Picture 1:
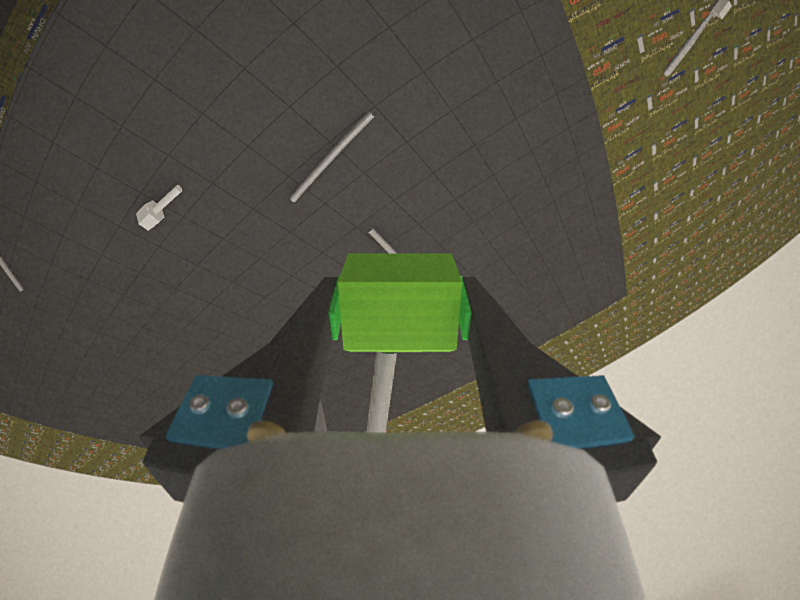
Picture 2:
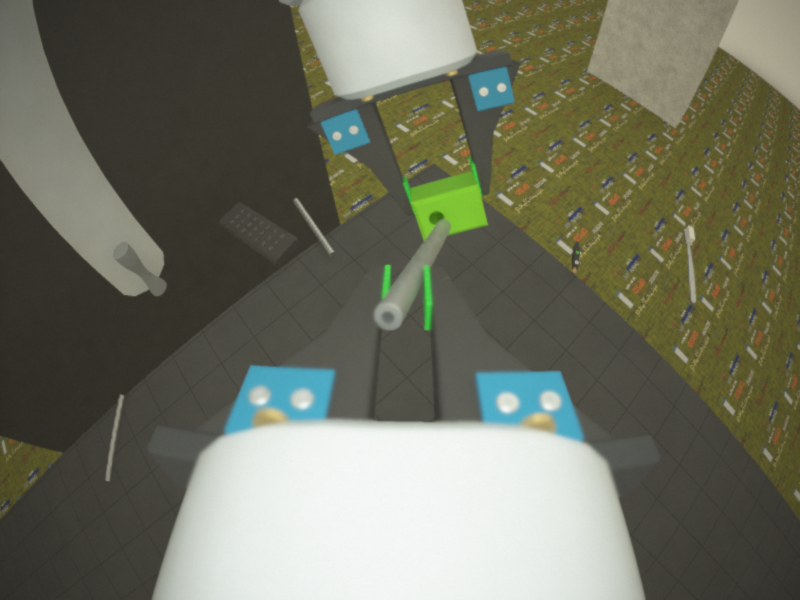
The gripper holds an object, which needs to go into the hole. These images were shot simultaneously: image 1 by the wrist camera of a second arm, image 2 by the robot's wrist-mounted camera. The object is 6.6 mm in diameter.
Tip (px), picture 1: [386, 350]
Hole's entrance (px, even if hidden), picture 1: [377, 335]
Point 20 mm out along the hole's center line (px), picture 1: [379, 385]
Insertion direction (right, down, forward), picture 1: [0.00, -0.89, -0.45]
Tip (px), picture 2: [443, 226]
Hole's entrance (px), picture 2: [436, 218]
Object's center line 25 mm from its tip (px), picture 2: [436, 239]
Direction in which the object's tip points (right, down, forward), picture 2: [0.23, -0.38, 0.89]
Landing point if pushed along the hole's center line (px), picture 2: [442, 220]
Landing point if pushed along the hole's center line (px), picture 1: [386, 332]
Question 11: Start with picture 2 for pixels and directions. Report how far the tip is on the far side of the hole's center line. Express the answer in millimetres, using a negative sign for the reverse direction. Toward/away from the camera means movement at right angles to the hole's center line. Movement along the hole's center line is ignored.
+1.3
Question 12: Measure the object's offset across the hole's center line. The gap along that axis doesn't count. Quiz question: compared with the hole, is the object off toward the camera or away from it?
Away from it
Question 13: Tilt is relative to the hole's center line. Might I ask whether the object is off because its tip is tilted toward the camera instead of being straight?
No
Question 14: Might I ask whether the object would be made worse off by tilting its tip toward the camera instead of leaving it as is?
No
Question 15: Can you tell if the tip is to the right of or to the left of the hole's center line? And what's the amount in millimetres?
Right, 2.8 mm
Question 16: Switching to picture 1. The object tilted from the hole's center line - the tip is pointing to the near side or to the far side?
Far side
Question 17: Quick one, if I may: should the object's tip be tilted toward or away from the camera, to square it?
Toward
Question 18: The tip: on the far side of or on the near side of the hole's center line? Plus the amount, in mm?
Far side, 1.5 mm
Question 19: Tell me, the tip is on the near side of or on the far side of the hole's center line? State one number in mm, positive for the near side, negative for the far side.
-1.5
